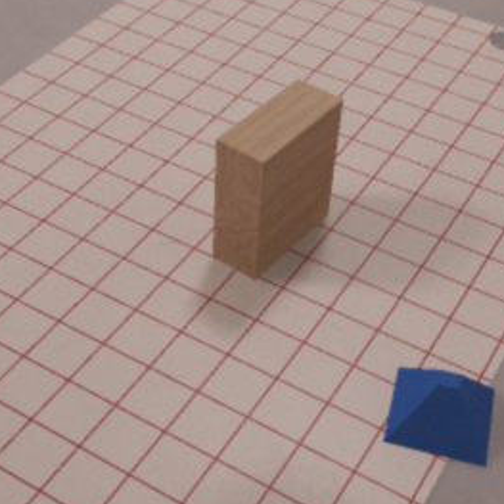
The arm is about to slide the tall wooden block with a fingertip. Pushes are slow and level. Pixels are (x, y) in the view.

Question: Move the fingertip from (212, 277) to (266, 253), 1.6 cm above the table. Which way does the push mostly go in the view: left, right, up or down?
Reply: right

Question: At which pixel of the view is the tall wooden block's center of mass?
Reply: (276, 179)

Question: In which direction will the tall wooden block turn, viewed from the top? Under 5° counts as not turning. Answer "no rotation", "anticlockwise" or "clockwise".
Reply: anticlockwise
